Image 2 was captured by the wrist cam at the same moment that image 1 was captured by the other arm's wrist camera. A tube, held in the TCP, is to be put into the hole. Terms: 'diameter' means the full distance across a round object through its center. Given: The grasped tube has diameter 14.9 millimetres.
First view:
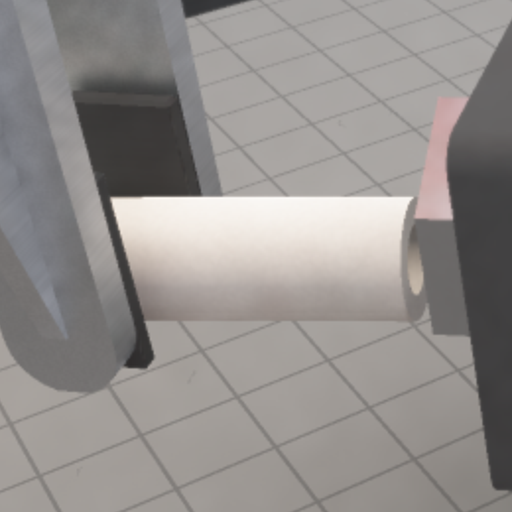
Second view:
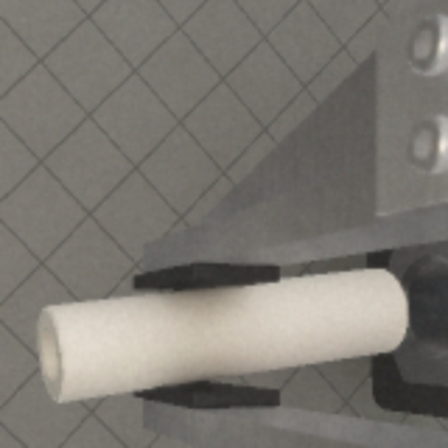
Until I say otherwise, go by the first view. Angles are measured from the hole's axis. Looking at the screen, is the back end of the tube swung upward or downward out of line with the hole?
downward
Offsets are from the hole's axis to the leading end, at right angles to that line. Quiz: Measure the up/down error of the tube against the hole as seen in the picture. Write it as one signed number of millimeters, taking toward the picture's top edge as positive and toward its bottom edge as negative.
-5.5 mm
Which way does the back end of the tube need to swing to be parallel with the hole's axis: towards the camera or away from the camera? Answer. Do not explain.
away
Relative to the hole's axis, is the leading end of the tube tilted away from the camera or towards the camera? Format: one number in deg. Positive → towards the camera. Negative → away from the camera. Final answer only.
-4
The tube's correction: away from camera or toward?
Toward the camera.
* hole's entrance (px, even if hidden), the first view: (455, 214)
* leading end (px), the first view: (416, 259)
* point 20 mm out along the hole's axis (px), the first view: (291, 208)
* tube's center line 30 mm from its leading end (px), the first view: (171, 259)
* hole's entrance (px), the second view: (430, 306)
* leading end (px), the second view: (379, 310)
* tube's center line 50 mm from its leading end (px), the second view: (112, 346)
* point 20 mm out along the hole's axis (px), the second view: (329, 311)
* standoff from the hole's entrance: 5.5 mm
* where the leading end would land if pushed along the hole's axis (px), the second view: (406, 309)
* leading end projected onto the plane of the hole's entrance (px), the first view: (461, 261)
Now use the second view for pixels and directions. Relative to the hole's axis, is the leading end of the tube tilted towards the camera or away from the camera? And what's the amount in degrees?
0 degrees
